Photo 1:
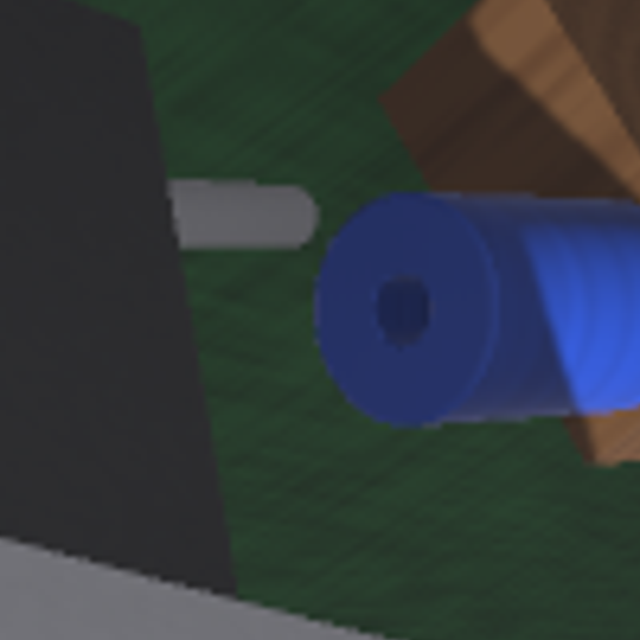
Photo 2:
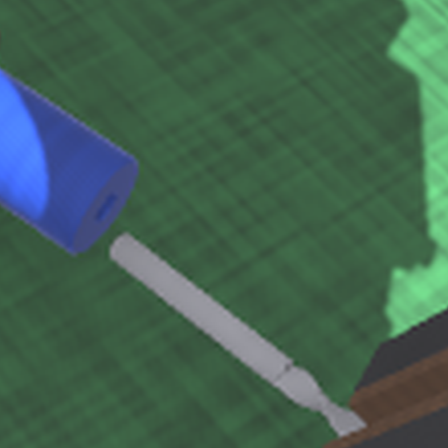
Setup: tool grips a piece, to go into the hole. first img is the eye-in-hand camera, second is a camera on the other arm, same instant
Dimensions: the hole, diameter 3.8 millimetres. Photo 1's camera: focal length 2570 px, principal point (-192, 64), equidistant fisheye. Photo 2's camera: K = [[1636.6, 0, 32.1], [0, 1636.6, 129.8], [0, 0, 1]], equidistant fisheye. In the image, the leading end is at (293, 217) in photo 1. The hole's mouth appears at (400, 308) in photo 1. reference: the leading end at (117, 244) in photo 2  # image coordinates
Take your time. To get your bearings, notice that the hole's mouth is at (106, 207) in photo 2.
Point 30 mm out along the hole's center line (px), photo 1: (7, 312)
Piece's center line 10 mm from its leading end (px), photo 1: (200, 212)
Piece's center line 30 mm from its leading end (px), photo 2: (316, 399)
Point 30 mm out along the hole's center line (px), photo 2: (329, 358)
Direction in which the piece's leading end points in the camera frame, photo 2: [-0.70, -0.53, 0.48]
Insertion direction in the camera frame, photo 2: [-0.79, -0.53, 0.32]
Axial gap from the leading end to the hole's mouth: 1 mm
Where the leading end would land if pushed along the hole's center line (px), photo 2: (107, 237)
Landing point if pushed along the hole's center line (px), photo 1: (309, 217)

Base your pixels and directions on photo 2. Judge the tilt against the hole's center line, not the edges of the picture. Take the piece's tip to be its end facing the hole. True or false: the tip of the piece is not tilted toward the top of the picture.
False

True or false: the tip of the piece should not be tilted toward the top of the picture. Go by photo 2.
True

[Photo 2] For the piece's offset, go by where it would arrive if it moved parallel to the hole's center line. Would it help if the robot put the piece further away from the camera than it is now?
No

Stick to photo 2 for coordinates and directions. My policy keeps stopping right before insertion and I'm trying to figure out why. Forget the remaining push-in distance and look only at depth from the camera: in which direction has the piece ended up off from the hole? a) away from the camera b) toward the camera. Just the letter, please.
a

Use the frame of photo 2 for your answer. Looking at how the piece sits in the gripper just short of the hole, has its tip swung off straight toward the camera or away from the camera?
Its tip has swung 10° away from the camera.

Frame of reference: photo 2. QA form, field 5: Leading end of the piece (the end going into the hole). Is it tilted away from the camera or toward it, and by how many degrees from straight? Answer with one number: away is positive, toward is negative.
10°

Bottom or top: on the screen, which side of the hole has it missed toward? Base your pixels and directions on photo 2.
bottom

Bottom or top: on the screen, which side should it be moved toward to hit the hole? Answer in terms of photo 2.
top
